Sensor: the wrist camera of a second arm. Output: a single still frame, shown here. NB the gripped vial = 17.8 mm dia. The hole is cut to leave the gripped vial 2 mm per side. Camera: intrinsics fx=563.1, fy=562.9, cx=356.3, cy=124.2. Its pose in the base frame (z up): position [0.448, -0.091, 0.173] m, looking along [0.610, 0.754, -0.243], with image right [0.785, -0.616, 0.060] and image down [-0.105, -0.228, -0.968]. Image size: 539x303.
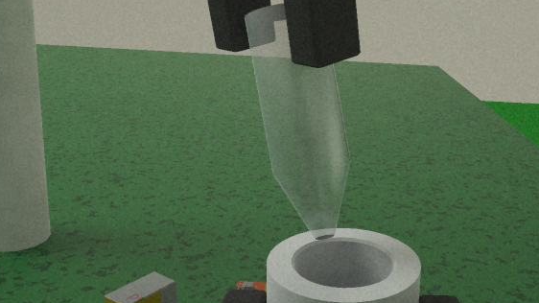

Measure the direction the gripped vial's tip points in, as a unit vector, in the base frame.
[0.04, -0.33, -0.94]
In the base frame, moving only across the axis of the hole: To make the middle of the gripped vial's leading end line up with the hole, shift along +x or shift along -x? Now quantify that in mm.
+x, 1 mm
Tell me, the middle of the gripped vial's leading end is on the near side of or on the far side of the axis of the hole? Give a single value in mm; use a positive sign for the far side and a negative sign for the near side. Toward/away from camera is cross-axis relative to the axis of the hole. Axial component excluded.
+5
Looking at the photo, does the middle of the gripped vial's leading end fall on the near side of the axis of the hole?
No
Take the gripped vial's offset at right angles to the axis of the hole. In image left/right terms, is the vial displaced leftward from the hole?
Yes
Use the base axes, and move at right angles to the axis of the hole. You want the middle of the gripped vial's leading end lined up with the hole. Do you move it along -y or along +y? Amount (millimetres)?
-y, 6 mm
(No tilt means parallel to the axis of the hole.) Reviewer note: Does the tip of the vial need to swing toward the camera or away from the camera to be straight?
The tip needs to swing 14° away from the camera.
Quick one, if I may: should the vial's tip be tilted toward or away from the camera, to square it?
Away
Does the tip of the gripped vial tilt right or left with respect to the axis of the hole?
Right
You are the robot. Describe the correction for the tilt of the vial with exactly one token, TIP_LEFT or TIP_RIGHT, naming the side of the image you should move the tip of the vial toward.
TIP_LEFT
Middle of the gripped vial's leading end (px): (324, 237)
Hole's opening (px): (344, 260)
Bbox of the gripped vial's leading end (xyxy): [315, 234, 334, 239]
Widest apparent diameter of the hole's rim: 99 px
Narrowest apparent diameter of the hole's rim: 47 px
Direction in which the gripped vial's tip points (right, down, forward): [0.18, 0.98, 0.00]
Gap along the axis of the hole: 3 mm
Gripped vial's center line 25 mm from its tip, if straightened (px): (327, 130)
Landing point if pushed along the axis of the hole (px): (324, 250)
